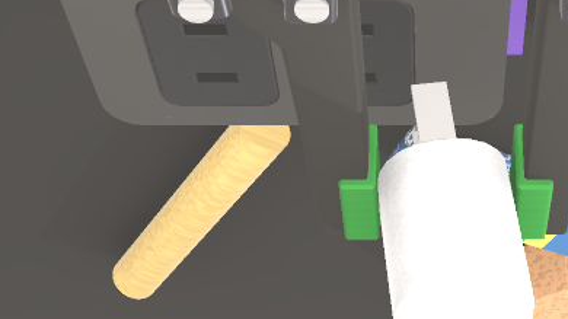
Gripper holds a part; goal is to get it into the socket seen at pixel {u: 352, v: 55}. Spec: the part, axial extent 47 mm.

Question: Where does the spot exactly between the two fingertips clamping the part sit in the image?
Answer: (445, 209)

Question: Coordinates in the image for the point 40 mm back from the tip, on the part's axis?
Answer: (459, 292)

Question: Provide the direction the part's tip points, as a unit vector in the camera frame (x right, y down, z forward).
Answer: [-0.13, -0.84, 0.53]

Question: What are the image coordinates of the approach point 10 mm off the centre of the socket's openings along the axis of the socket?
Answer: (350, 97)

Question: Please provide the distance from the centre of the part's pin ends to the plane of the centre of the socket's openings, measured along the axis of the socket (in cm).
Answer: 0.9 cm

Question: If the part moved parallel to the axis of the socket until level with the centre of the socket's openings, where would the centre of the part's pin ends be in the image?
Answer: (428, 71)

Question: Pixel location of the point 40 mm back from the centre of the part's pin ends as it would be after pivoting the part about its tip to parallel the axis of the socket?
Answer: (428, 296)

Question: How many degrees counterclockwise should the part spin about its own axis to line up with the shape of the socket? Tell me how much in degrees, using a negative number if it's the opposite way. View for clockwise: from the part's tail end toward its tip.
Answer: 0

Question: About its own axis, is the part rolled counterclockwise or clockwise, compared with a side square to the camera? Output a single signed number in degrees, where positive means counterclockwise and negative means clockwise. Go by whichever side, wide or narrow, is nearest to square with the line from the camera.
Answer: -6

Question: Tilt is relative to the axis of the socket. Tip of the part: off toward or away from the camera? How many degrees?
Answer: Away, 2°

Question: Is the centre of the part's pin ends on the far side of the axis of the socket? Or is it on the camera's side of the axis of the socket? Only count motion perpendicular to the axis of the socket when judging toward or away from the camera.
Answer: Far side

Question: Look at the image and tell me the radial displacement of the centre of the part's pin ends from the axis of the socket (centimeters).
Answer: 1.5 cm
